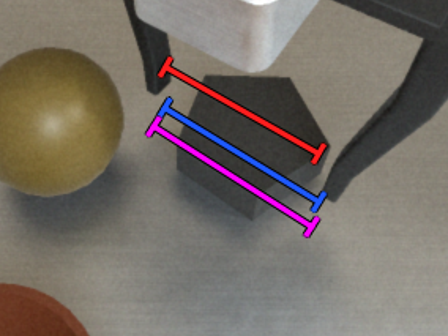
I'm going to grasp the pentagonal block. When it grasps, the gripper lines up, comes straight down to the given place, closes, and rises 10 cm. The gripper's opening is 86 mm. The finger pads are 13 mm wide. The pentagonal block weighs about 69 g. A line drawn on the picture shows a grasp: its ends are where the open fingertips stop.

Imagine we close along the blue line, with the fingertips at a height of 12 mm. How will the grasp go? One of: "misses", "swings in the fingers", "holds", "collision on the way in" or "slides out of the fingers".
holds
